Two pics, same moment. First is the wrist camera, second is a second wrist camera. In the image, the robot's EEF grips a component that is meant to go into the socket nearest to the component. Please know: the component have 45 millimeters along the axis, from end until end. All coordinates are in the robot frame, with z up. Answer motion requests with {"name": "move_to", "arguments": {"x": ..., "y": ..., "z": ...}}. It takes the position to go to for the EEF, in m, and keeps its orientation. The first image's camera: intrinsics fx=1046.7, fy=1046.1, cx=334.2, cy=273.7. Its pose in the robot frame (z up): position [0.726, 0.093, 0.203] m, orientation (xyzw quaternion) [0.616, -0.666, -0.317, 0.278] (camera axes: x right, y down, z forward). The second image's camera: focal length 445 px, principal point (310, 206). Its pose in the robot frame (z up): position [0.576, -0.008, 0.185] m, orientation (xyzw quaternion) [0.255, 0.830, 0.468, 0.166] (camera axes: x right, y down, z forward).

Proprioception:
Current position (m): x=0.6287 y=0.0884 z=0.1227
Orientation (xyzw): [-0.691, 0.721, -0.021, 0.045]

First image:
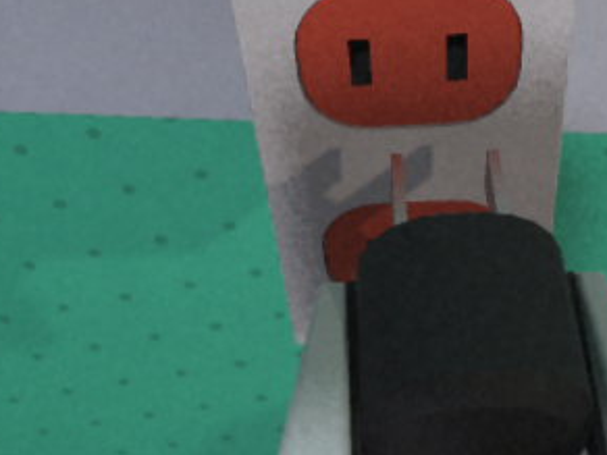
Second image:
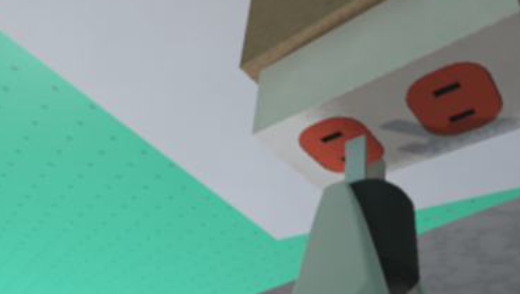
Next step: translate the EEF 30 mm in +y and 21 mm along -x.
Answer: {"name": "move_to", "arguments": {"x": 0.6077, "y": 0.1184, "z": 0.1227}}
